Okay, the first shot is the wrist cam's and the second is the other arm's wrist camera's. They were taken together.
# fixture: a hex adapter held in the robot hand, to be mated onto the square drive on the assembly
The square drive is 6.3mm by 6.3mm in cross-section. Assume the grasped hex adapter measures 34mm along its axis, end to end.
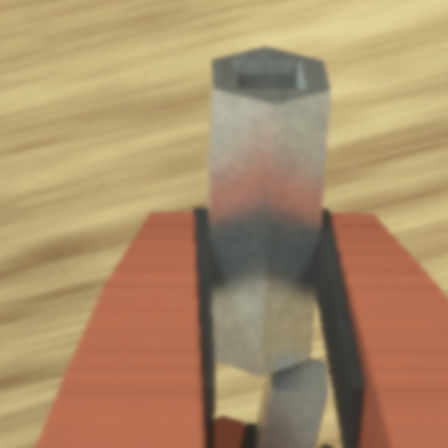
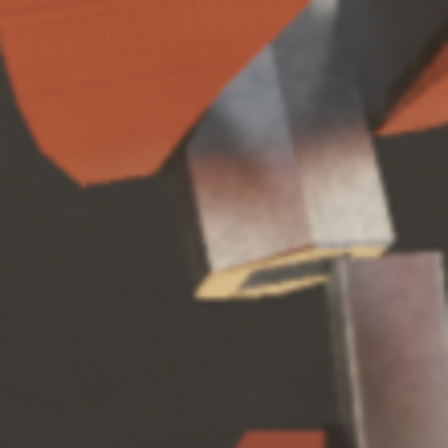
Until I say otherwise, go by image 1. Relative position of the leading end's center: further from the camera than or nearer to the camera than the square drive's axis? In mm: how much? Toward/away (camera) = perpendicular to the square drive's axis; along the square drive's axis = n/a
3.0 mm further
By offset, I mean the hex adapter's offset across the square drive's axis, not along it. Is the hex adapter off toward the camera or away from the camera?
away from the camera
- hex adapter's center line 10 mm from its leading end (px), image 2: [260, 122]
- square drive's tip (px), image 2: [382, 267]
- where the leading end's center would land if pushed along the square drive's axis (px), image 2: [295, 286]
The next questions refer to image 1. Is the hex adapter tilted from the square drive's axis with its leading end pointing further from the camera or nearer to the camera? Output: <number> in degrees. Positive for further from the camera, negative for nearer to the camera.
2
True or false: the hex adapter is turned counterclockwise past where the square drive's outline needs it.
True
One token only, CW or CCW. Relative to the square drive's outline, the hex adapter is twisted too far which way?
CCW
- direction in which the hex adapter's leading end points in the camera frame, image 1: [-0.02, 0.91, 0.42]
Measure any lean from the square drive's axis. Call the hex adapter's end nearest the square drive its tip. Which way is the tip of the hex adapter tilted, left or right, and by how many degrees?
Right, 7 degrees
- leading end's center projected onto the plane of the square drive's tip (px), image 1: [254, 346]
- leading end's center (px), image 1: [256, 340]
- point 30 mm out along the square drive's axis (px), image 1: [352, 137]
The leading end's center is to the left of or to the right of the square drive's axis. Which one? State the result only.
left
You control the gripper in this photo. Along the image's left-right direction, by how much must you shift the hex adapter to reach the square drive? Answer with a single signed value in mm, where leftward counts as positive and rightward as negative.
-5.4 mm
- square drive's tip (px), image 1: [299, 374]
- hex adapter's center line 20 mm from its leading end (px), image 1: [264, 188]
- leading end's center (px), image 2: [294, 272]
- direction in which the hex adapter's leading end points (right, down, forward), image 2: [0.21, 0.95, -0.24]
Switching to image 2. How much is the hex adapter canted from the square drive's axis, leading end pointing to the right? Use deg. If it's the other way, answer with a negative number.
7
